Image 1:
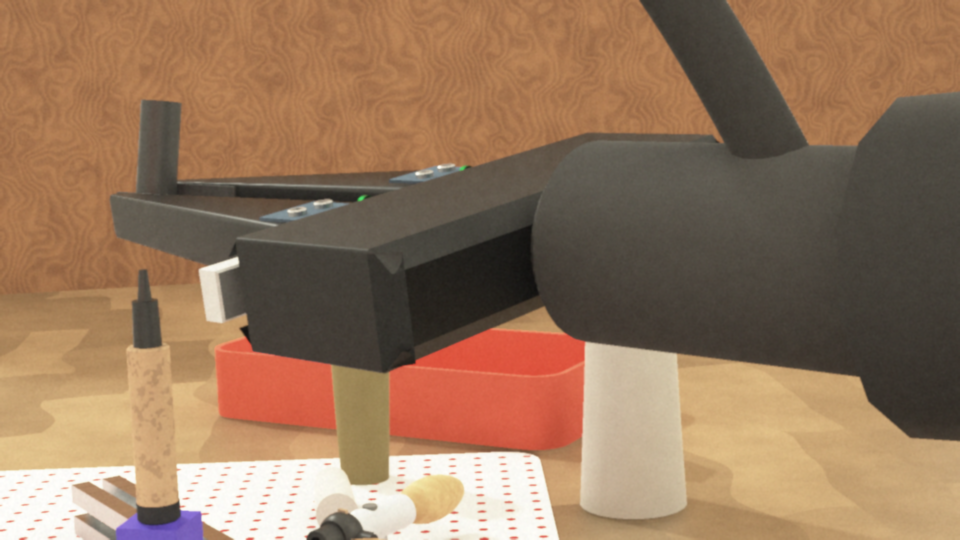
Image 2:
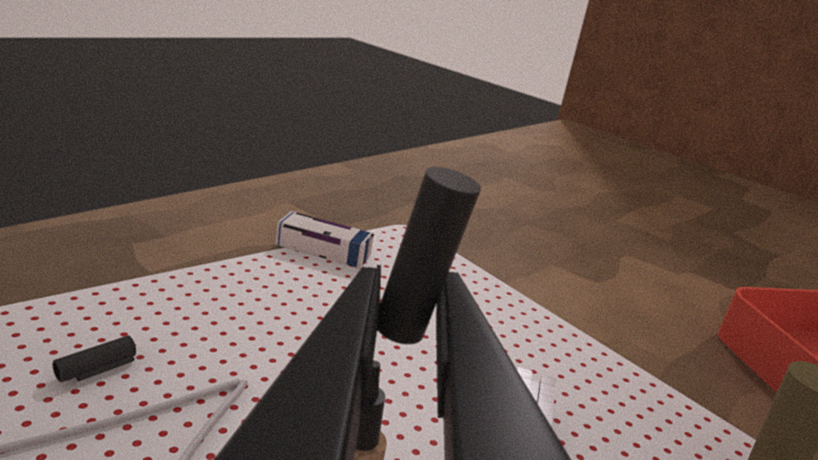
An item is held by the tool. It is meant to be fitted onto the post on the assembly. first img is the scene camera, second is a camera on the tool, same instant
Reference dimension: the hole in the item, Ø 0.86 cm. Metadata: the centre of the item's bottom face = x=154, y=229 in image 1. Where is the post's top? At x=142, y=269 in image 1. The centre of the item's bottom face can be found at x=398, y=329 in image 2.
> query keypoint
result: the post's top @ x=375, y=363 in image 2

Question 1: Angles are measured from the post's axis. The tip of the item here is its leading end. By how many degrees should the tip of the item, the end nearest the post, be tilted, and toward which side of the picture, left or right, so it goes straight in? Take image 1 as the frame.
7° to the right

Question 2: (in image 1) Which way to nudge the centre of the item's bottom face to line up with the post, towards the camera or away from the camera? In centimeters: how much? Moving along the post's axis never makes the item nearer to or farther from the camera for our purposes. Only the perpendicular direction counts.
Towards, 0.1 cm

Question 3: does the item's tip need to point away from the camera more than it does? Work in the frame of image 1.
yes

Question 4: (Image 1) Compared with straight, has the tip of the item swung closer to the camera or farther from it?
closer

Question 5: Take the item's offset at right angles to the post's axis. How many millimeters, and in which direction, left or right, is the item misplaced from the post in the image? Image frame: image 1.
4 mm, right

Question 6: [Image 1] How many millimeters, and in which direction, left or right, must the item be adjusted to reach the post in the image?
4 mm, left

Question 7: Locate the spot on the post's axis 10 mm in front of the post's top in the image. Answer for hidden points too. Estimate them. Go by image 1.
x=140, y=233

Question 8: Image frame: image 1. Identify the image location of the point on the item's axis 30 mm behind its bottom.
x=160, y=120

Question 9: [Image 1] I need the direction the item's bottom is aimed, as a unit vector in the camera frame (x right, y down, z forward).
[-0.07, 1.00, 0.05]

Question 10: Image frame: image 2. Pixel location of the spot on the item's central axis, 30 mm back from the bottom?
x=444, y=203

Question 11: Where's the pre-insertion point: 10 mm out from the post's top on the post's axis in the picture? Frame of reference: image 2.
x=381, y=325

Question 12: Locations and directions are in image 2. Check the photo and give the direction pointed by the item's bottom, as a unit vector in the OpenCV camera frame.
[-0.30, 0.86, 0.41]

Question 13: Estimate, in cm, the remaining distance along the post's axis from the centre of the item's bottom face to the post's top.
1.1 cm

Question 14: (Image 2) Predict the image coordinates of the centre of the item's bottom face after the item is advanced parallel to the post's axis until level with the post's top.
x=390, y=370

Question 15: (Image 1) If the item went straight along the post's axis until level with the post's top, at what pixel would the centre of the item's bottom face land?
x=156, y=268
